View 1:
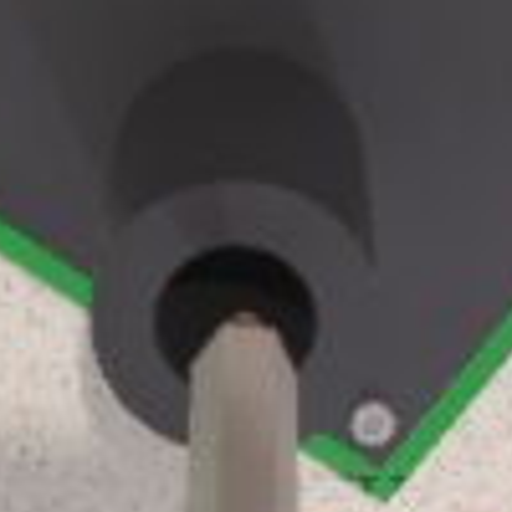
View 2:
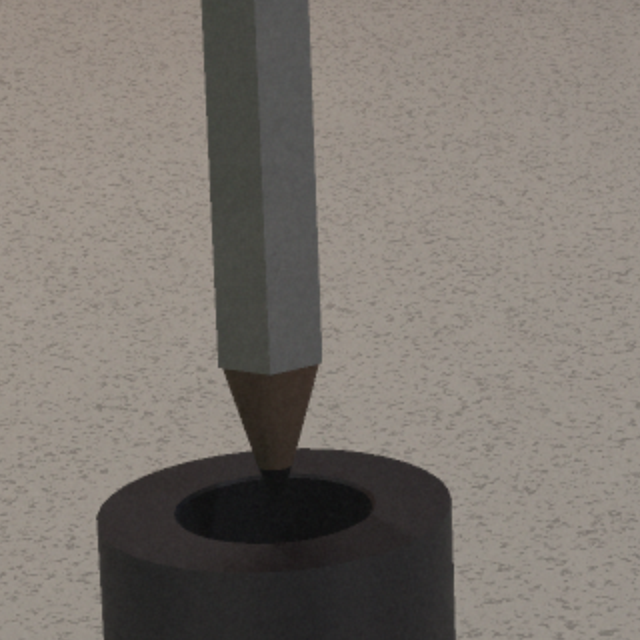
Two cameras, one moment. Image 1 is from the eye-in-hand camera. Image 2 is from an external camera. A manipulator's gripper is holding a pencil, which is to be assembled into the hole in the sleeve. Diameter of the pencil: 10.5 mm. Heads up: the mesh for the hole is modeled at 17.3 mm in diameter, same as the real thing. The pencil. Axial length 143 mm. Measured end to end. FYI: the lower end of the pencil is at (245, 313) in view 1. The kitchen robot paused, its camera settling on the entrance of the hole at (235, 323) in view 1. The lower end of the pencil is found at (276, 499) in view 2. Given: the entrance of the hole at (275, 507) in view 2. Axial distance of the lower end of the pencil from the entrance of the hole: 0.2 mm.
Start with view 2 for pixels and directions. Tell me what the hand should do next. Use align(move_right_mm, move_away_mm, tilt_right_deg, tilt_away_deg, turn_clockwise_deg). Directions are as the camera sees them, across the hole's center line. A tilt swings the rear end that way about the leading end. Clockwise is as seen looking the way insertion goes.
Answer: align(-0.1, -1.6, 0, 0, 0)
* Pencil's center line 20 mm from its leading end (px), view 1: (244, 396)
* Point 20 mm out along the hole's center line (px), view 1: (234, 405)
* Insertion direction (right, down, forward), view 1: [0.00, -0.59, 0.81]
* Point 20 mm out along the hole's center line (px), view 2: (265, 295)
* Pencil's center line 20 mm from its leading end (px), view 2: (267, 289)
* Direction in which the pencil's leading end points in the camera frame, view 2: [-0.01, 0.96, 0.26]
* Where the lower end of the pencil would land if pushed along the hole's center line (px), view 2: (276, 501)
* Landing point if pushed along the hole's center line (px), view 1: (245, 313)

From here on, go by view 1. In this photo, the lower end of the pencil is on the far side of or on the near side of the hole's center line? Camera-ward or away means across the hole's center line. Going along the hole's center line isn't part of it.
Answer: Near side

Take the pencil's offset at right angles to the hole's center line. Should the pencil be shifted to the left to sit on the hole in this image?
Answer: Yes

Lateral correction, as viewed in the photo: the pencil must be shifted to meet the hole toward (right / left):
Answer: Left
